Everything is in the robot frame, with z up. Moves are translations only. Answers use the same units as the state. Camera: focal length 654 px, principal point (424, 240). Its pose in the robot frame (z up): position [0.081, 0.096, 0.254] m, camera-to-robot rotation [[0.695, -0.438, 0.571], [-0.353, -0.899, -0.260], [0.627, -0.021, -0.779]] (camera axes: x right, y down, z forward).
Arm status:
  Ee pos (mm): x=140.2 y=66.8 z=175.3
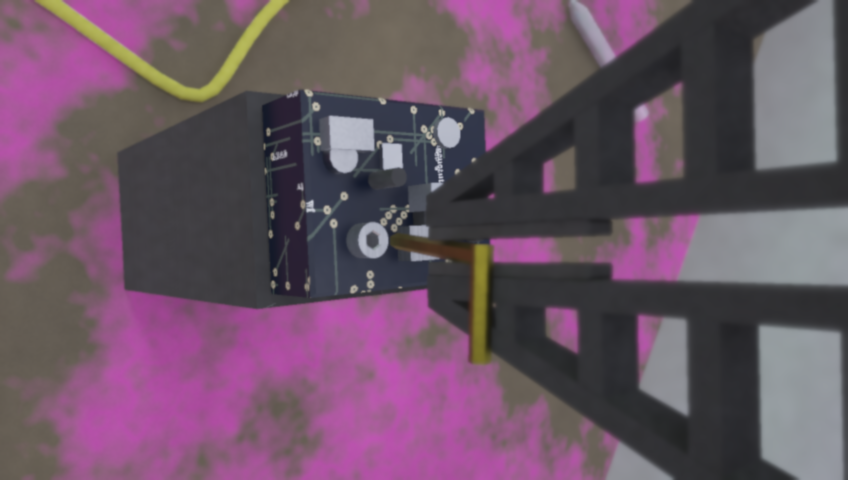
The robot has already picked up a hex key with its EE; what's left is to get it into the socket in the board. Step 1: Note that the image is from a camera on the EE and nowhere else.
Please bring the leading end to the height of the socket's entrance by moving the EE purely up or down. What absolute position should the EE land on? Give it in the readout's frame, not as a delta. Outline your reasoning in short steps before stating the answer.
Now at x=140.2 y=66.8 z=175.3
Move by x=0.0 y=0.0 z=-12.9
x: 140.2 + 0.0 = 140.2
y: 66.8 + 0.0 = 66.8
z: 175.3 - 12.9 = 162.4
So: x=140.2 y=66.8 z=162.4
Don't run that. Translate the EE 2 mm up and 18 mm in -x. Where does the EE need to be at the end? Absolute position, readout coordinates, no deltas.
x=122.2 y=66.8 z=177.3
